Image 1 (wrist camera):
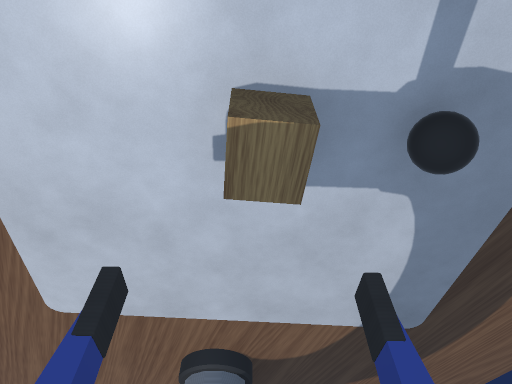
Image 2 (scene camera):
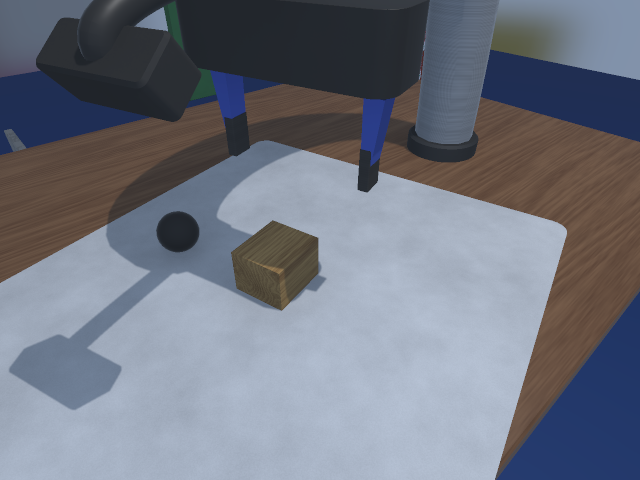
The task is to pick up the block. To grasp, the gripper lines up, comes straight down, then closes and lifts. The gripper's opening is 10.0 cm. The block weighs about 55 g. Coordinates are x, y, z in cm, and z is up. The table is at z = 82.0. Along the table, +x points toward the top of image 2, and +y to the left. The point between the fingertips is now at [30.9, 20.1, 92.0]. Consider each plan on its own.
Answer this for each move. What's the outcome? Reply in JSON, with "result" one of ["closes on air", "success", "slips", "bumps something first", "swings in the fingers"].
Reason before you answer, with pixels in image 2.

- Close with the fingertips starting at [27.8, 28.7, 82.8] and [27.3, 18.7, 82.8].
Open fingertips: [192, 290] and [318, 294]
Their height above the table: 0.8 cm
Way in: clear.
The fingers overlap it by 3.0 cm from their tips.
They meet a corner or a slope.
That's too steep for friction to hold.
Answer: {"result": "slips"}

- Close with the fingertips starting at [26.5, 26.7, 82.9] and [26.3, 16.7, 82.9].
Open fingertips: [213, 300] and [344, 303]
Their height above the table: 0.9 cm
Way in: clear.
The fingers overlap it by 2.9 cm from their tips.
They meet a corner or a slope.
That's too steep for friction to hold.
Answer: {"result": "slips"}

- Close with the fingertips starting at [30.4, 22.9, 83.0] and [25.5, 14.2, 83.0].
Open fingertips: [268, 266] and [378, 309]
Their height above the table: 1.0 cm
Way in: a finger hits the block at [258, 245].
Answer: {"result": "bumps something first"}
